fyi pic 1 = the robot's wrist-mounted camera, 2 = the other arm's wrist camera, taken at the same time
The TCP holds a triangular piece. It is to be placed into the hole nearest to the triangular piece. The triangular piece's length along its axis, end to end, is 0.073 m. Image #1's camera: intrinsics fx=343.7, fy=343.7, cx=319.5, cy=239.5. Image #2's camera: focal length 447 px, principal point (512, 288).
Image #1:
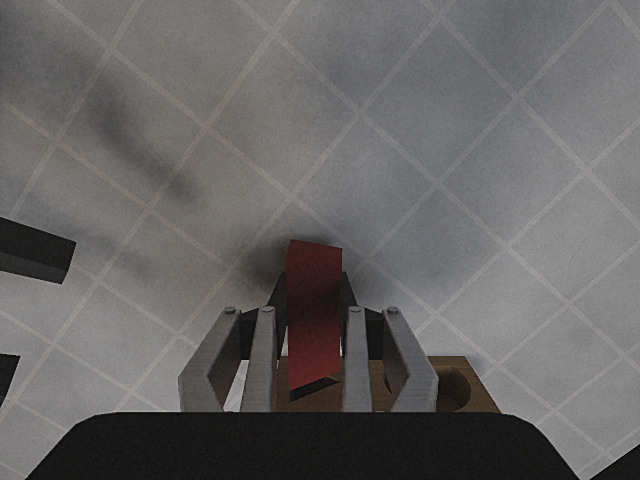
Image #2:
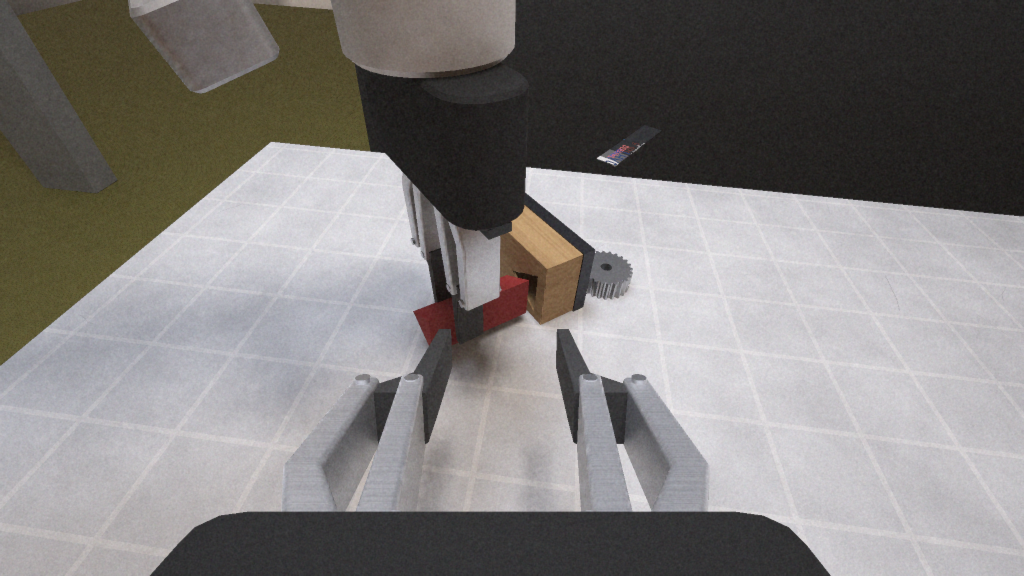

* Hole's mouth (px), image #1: (307, 380)
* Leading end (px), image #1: (307, 371)
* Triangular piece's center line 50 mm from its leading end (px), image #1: (306, 290)
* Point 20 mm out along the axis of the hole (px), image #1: (307, 350)
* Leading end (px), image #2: (520, 289)
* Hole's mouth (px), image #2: (527, 286)
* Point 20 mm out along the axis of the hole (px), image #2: (504, 296)
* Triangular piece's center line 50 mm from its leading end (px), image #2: (457, 315)
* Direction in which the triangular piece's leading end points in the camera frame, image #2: [0.84, -0.34, 0.42]
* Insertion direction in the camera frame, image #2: [0.84, -0.34, 0.43]
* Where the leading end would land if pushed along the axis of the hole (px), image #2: (527, 286)
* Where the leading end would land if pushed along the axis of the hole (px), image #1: (307, 380)
